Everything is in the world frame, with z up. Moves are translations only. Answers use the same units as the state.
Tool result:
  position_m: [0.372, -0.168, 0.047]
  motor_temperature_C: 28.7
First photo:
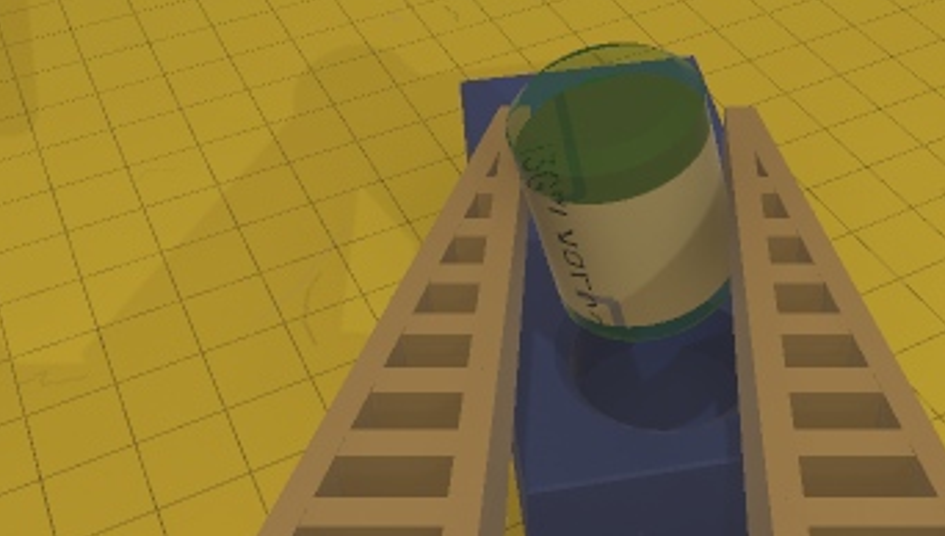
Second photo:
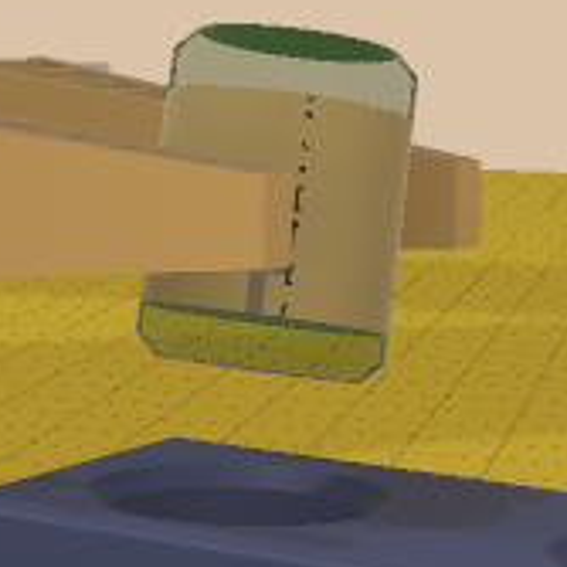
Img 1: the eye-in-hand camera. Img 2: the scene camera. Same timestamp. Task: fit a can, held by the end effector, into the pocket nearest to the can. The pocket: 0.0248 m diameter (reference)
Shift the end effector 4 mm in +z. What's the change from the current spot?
[0.000, 0.000, 0.004]
